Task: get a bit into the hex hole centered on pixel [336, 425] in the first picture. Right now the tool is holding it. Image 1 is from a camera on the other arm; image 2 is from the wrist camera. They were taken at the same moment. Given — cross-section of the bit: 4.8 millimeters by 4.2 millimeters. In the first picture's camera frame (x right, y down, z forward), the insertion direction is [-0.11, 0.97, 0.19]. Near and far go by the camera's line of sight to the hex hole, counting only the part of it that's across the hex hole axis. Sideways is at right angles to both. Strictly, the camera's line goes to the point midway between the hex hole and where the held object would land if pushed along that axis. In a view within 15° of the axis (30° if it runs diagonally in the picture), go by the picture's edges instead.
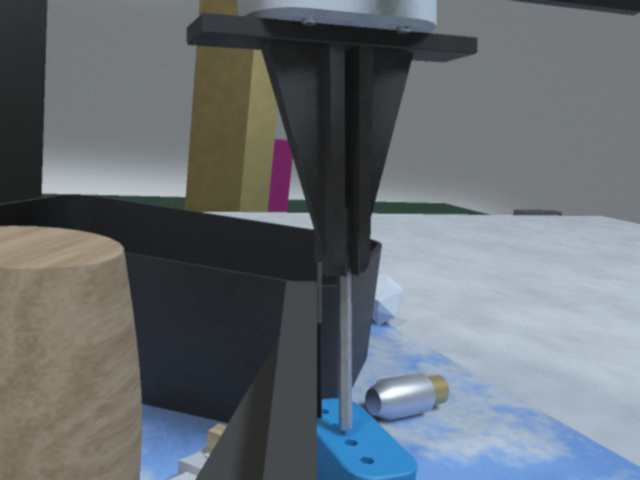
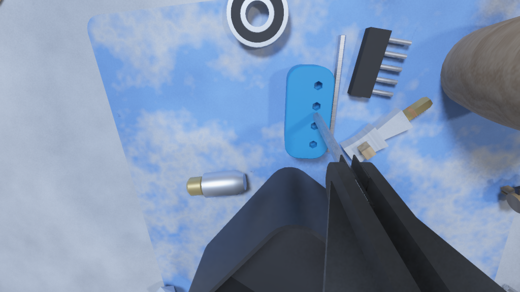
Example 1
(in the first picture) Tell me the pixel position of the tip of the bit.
(345, 428)

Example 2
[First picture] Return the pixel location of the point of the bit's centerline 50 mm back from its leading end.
(344, 291)

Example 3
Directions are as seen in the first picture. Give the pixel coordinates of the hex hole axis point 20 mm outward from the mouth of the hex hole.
(342, 375)

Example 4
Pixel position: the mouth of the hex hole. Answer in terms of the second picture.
(314, 126)

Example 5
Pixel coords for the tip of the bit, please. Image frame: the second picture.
(316, 115)

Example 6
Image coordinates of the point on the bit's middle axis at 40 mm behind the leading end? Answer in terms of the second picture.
(334, 148)

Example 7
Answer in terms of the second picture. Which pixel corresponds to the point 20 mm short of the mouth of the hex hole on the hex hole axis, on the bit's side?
(319, 136)

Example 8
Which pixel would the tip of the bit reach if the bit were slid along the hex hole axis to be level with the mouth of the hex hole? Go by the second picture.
(315, 114)

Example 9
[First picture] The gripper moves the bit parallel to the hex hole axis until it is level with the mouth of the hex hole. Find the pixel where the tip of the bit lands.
(344, 435)

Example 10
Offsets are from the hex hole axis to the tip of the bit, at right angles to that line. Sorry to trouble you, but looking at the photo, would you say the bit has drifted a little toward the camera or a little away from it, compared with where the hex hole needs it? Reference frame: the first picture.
toward

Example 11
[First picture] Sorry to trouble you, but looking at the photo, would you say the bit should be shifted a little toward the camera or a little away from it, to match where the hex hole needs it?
away

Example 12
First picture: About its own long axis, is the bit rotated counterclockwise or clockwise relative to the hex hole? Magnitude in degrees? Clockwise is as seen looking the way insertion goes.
Hard to tell from this view: probably between 21.0 deg clockwise and 9.0 deg counterclockwise. I'd look again from closer, or from another side.

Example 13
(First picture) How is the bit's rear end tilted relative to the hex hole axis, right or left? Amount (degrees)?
left, 7.5 deg

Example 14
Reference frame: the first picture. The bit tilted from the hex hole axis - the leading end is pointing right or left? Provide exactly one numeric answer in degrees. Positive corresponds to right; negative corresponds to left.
7.5

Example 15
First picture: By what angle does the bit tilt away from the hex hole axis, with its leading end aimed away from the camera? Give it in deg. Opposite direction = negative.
-4.6

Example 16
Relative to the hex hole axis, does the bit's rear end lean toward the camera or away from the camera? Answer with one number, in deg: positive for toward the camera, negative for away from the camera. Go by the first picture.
-4.6
